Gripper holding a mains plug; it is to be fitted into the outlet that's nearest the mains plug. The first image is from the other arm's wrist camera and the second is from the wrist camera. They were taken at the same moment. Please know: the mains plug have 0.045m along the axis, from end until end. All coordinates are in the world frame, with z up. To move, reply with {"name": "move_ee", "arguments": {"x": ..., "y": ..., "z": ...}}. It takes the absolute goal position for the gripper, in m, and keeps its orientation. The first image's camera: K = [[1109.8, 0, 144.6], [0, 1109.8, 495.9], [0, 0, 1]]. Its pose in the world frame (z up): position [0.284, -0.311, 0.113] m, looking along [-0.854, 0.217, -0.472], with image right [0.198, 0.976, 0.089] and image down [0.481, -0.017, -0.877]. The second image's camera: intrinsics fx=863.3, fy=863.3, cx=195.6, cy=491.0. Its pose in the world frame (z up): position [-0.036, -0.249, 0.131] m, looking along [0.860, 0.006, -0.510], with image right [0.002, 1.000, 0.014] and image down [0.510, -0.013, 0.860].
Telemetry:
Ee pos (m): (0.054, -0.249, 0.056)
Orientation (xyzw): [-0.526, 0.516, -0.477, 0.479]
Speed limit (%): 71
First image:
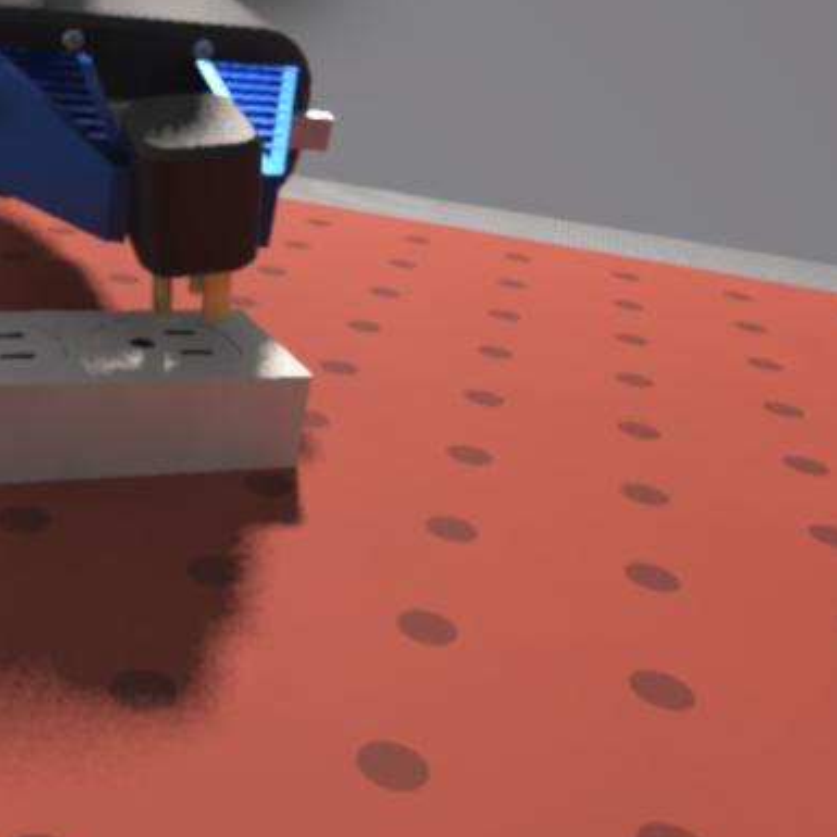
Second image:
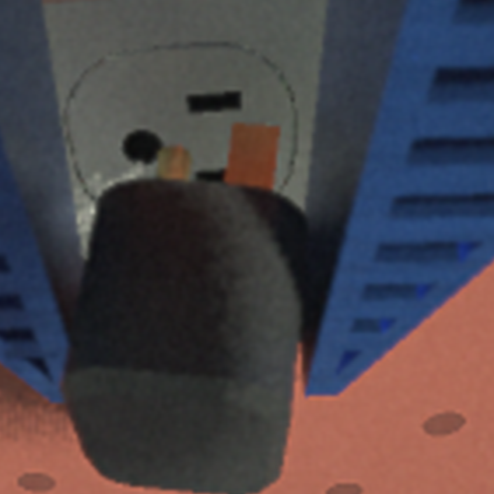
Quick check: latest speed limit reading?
71%
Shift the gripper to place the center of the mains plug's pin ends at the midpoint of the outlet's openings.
{"name": "move_ee", "arguments": {"x": 0.057, "y": -0.254, "z": 0.049}}
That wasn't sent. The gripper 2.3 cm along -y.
{"name": "move_ee", "arguments": {"x": 0.054, "y": -0.272, "z": 0.056}}
